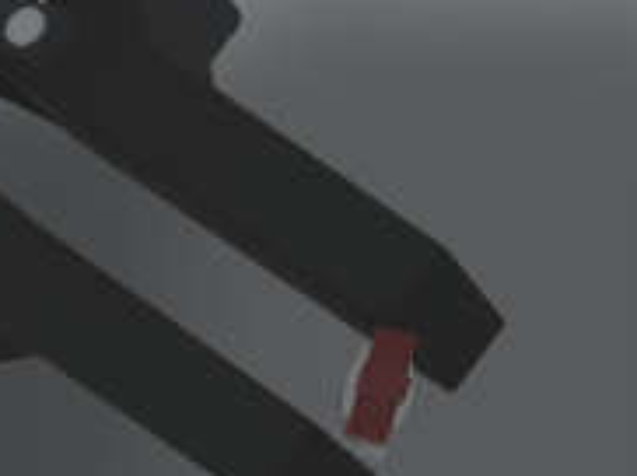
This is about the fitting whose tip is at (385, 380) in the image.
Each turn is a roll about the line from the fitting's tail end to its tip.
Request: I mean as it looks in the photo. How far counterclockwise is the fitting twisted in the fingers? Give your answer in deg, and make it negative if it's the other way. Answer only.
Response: 19
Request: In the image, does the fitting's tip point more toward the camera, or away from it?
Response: toward
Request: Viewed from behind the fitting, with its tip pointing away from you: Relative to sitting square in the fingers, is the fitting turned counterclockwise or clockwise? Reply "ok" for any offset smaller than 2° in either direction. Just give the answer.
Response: clockwise
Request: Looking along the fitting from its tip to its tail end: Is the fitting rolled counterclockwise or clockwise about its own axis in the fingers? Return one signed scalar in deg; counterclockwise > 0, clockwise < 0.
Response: 19
